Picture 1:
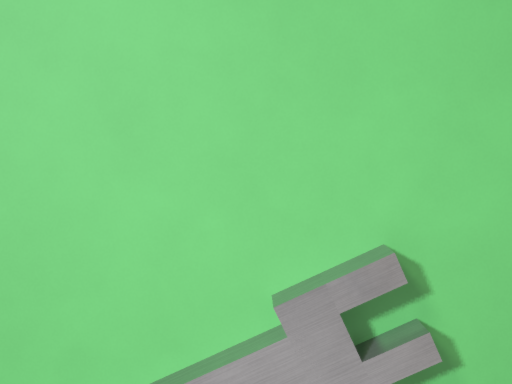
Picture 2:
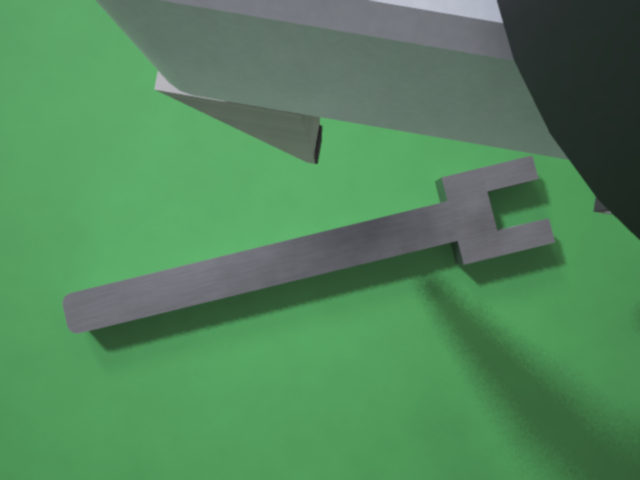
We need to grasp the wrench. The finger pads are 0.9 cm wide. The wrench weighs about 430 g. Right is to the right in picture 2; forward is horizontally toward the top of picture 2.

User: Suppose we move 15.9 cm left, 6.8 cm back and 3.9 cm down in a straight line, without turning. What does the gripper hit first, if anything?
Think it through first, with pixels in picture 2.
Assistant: Path of the gripper's tip: (457, 175) to (79, 340)
Height above the table: 5.3 cm to 1.4 cm
Nothing is in the way.
Answer: Nothing
